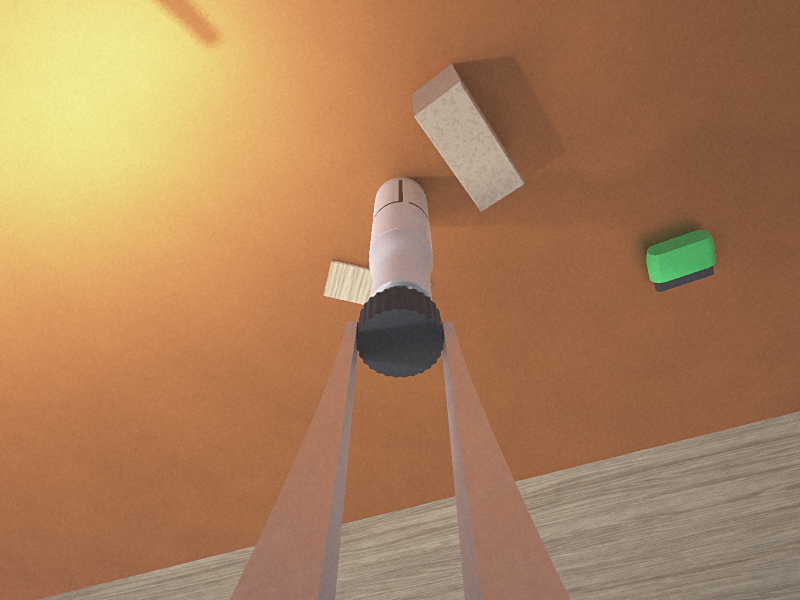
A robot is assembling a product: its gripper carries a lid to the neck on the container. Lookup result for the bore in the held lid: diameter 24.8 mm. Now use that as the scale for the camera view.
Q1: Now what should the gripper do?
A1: Move the lid 1 mm farther from the camera. Then push it straight on.
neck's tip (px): (401, 307)
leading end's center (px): (399, 321)
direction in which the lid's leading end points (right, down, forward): [0.00, -0.55, 0.83]
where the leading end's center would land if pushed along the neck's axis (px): (399, 305)
